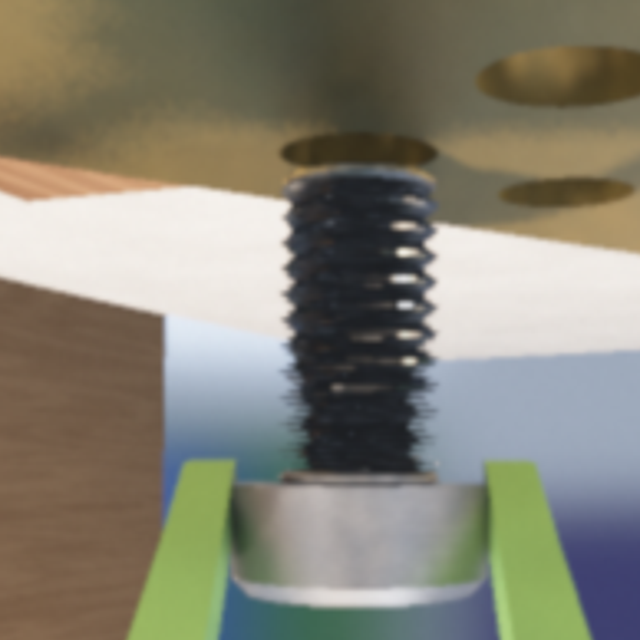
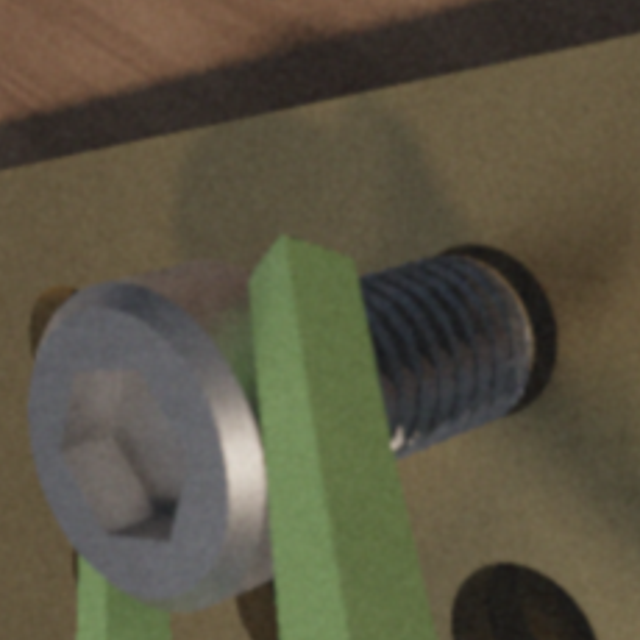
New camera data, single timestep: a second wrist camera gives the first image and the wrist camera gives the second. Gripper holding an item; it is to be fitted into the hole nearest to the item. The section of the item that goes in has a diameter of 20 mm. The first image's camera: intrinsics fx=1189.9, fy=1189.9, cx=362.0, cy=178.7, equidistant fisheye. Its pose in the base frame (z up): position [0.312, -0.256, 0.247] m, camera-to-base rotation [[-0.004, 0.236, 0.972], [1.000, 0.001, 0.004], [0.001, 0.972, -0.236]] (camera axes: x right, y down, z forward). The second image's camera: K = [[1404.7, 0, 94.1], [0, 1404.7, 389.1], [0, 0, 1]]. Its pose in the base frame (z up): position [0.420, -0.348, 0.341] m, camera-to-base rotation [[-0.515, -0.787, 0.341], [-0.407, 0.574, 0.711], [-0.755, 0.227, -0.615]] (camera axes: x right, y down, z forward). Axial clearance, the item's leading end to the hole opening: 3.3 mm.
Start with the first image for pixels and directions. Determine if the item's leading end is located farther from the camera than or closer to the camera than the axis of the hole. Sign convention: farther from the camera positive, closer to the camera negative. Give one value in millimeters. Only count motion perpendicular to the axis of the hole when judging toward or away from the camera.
0.0
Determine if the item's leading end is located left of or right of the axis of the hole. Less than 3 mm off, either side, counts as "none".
none
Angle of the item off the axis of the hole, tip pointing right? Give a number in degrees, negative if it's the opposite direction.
0
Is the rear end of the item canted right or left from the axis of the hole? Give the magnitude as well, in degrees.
0°
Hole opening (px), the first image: (358, 154)
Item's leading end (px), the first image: (359, 179)
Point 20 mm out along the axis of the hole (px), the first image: (358, 311)
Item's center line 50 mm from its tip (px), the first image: (359, 582)
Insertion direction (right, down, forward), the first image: [0.00, -0.97, 0.24]
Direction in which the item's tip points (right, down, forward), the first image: [0.00, -0.97, 0.24]
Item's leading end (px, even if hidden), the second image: (460, 338)
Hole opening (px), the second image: (478, 331)
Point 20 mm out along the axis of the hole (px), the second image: (366, 370)
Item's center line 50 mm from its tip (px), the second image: (131, 451)
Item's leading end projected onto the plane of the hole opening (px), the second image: (477, 332)
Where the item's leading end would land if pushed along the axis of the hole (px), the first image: (359, 154)
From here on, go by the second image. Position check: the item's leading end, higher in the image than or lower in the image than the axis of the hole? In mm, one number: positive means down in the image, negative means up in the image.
0.1
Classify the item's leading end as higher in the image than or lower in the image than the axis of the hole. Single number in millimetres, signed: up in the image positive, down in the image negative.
-0.1
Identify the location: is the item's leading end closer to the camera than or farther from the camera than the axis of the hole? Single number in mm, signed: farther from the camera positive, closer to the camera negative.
0.1
